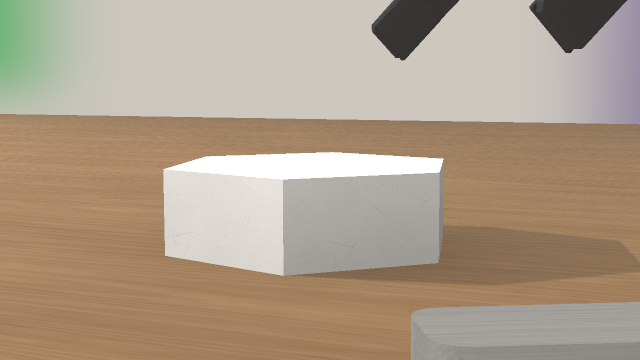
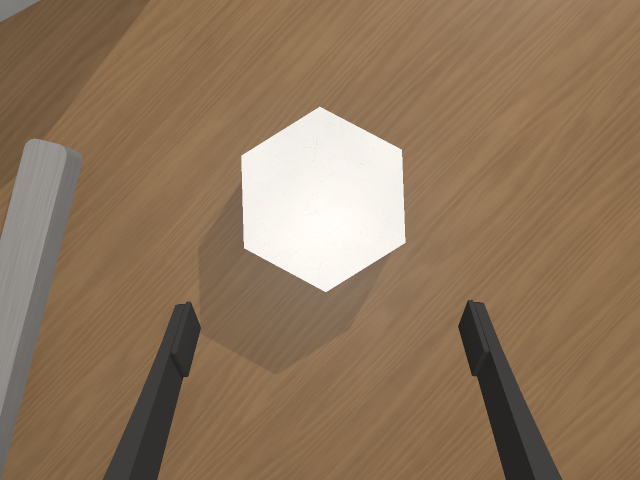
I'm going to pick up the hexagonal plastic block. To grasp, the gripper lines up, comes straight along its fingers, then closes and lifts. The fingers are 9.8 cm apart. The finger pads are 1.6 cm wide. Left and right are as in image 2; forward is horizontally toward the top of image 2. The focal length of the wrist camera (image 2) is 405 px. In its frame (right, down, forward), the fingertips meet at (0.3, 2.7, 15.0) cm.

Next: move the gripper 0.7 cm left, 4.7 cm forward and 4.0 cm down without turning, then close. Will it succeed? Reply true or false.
true
